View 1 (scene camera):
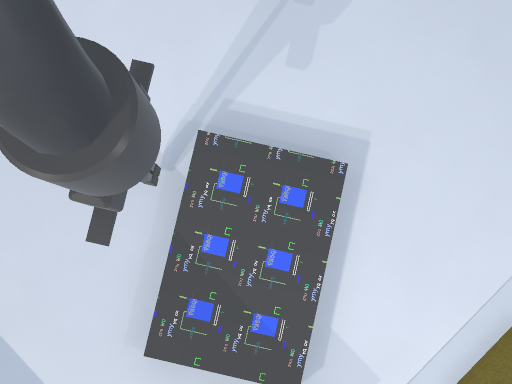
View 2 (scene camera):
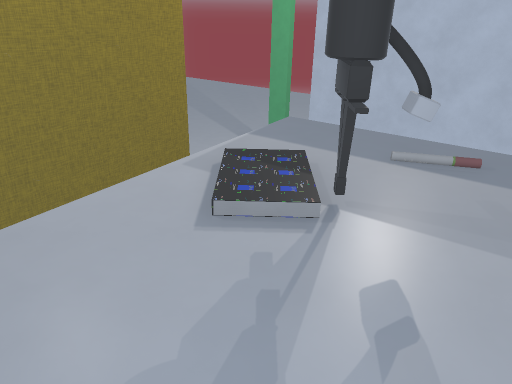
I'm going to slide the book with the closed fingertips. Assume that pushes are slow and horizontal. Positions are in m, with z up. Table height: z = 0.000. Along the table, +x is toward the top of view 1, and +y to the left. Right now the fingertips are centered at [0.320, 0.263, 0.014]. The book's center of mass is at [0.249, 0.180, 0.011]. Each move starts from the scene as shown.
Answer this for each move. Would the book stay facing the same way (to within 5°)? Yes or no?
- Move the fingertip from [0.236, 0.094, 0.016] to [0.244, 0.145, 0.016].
Yes
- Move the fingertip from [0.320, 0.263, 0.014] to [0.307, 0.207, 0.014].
No
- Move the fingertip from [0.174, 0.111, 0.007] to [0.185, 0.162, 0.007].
No
